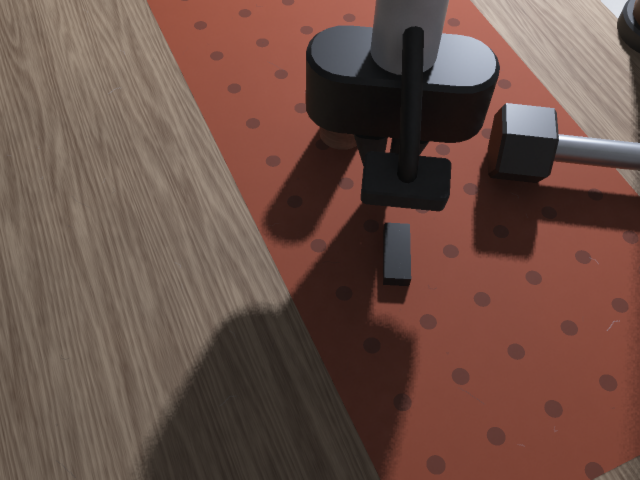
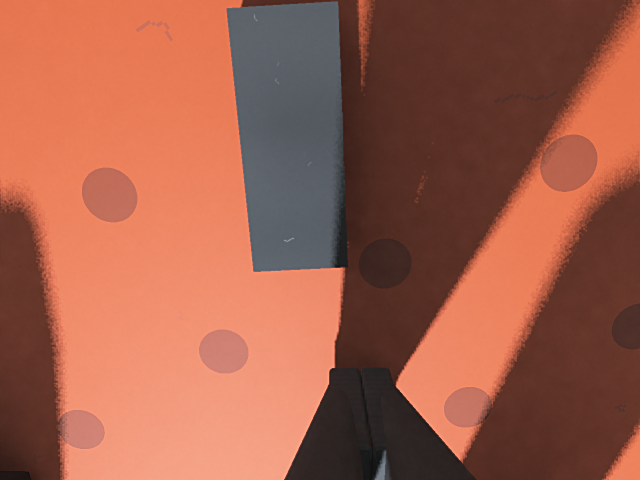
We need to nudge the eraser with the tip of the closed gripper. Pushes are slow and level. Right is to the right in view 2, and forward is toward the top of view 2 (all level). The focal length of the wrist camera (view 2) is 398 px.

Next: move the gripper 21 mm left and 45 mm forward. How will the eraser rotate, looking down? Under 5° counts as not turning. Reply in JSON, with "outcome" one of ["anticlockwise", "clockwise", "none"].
{"outcome": "clockwise"}

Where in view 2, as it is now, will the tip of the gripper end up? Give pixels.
[277, 237]

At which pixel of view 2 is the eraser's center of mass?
[293, 147]

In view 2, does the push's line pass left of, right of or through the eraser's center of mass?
Left of it
